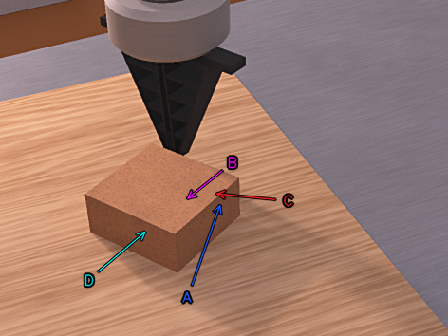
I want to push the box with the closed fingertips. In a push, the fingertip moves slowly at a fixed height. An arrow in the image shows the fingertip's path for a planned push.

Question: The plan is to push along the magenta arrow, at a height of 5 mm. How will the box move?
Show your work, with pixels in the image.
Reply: The push goes from (222, 170) to (187, 198).
In the image, it goes mostly left.
The center of mass is at (164, 205). Projected to the push's height, it's at (164, 216).
The push's line passes through the center of mass.
Pushing left, through the center of mass, slides it with almost no turn.
Answer: It slides along with almost no turn.
